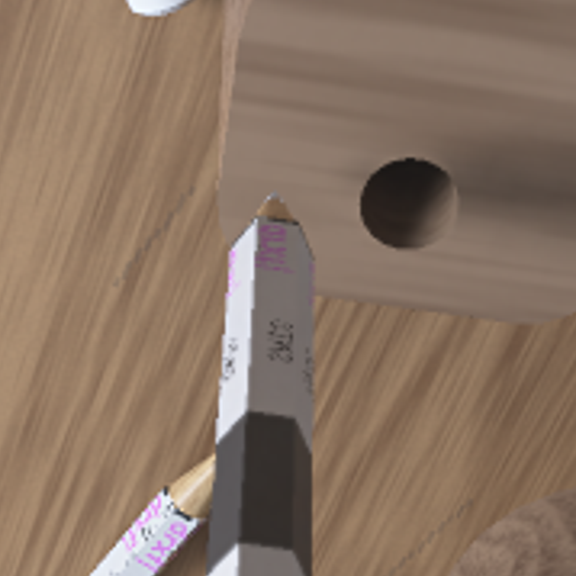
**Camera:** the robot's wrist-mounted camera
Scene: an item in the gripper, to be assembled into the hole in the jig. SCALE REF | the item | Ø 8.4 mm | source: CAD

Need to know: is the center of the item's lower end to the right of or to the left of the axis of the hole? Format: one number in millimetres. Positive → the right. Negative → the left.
-14.3

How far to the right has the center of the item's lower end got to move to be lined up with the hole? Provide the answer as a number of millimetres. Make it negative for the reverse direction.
14.3

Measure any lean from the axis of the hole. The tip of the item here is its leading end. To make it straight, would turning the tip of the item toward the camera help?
Yes

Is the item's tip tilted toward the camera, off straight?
No.

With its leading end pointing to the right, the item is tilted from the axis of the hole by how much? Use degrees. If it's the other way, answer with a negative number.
1

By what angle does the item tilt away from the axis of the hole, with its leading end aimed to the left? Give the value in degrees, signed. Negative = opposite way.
-1

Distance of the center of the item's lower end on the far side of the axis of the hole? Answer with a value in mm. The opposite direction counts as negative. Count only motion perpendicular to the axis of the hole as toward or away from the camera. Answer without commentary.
-5.4

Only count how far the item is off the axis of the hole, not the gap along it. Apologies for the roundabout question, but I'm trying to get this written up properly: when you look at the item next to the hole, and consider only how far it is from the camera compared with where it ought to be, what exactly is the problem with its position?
It's too close to the camera
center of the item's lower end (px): (274, 195)
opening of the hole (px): (409, 204)
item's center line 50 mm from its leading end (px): (265, 434)
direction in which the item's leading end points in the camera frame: [-0.01, -0.63, 0.77]

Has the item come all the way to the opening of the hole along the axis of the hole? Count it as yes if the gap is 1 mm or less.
no
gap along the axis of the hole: 6.6 mm
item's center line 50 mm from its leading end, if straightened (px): (277, 462)
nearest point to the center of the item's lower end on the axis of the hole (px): (412, 233)
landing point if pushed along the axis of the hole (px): (274, 166)
